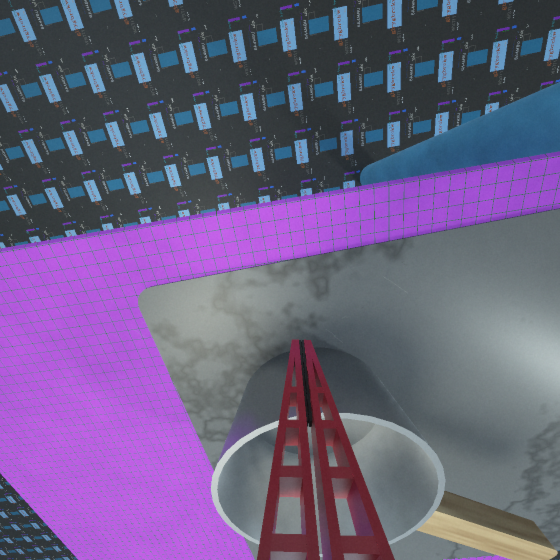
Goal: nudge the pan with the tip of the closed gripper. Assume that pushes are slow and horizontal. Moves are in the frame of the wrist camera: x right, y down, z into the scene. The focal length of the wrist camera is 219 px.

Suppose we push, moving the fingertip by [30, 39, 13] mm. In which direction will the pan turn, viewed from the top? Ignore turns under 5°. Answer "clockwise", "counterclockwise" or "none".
clockwise

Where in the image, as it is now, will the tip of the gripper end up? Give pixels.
[350, 403]

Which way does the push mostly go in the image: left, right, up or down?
down

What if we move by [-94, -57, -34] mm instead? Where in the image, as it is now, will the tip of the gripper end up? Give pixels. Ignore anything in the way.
[45, 209]

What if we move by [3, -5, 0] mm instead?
[307, 332]
